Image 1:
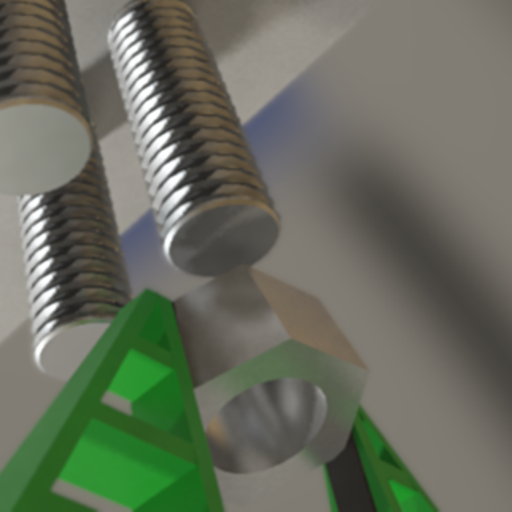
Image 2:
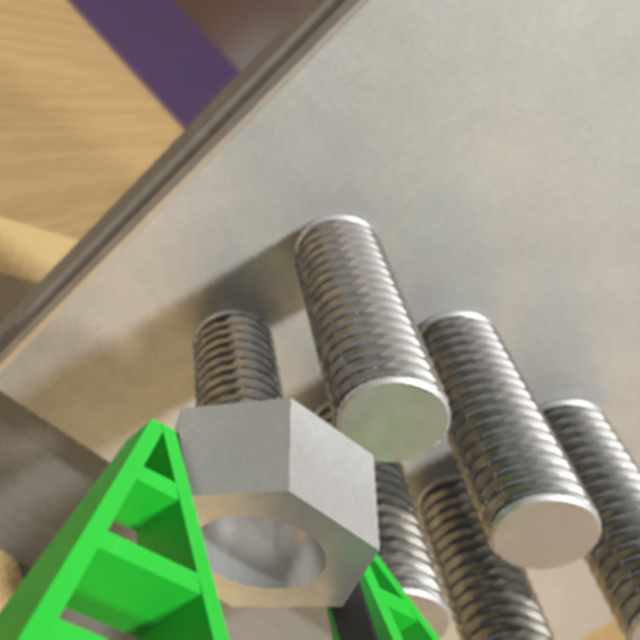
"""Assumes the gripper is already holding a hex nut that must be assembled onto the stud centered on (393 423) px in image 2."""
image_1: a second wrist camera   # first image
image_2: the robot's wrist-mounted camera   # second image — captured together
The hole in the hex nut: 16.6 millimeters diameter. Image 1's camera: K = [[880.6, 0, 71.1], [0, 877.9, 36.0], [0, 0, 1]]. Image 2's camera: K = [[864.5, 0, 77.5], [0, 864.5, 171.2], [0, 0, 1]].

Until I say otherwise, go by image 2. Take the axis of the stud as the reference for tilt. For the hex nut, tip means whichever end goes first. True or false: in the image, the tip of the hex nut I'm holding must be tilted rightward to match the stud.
False

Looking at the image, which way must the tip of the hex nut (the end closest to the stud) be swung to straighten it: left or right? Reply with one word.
left

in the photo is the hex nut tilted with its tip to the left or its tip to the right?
right

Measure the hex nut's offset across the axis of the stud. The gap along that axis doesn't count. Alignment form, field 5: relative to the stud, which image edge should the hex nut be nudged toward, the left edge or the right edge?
Right edge

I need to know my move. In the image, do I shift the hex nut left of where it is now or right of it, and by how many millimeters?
Right of it, 18 mm

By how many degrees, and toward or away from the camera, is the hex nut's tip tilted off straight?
8 degrees, toward the camera.
